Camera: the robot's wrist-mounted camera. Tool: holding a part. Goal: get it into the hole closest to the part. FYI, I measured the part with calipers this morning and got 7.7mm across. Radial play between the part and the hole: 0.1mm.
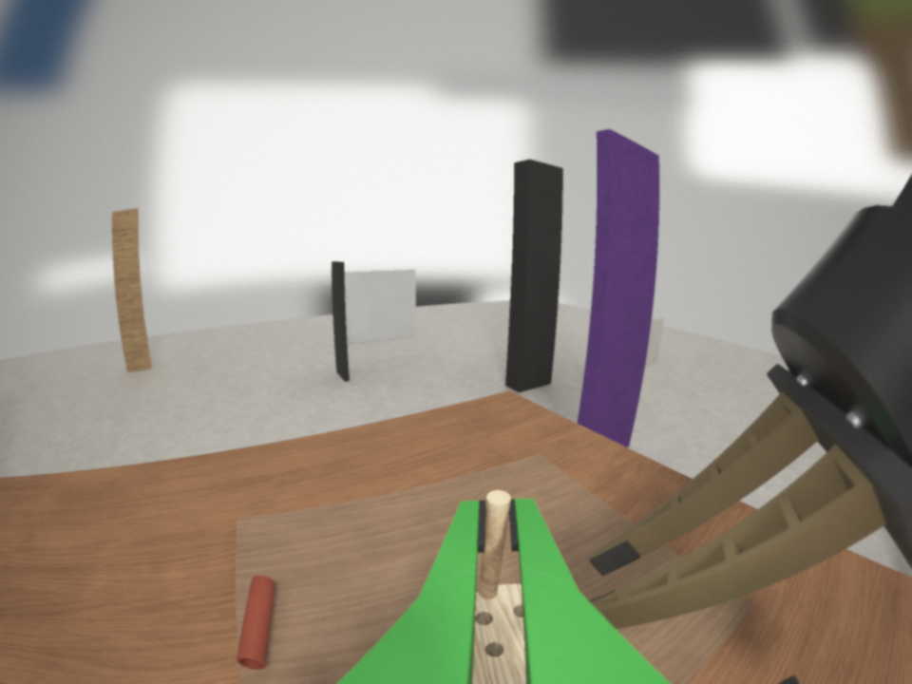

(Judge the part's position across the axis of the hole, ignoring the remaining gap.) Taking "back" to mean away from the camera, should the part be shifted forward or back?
back
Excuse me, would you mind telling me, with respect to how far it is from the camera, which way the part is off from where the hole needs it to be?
Too near the camera
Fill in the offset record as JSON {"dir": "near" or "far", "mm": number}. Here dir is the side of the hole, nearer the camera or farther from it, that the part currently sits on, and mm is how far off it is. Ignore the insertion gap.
{"dir": "near", "mm": 2.4}
